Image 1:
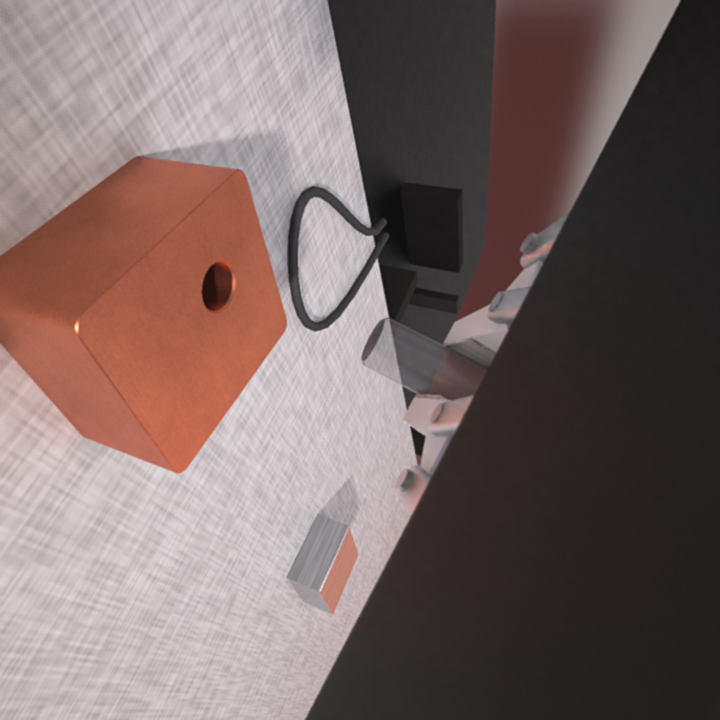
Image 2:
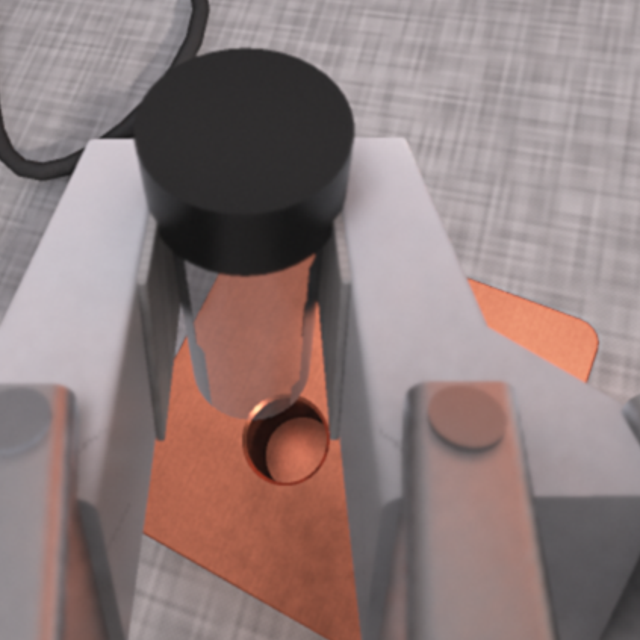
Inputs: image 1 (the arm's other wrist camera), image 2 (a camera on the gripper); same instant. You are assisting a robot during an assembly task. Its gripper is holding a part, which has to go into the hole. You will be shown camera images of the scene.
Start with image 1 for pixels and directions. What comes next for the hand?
Swing the part's rear end 13° up in the image and 7° toward the camera, pivoting on its tip. Move the part 5 mm up in the image and 1 mm away from the camera. Then slide it straight in.
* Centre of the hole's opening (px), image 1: (219, 287)
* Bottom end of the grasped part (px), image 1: (373, 340)
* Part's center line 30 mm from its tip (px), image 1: (469, 389)
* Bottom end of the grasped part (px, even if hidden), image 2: (251, 366)
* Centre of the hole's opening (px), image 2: (285, 438)
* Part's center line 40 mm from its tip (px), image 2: (245, 177)
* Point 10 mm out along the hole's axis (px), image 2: (275, 429)
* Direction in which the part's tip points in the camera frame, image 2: [0.01, 0.60, 0.80]
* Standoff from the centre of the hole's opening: 55 mm
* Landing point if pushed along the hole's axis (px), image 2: (312, 437)
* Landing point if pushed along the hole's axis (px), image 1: (213, 301)
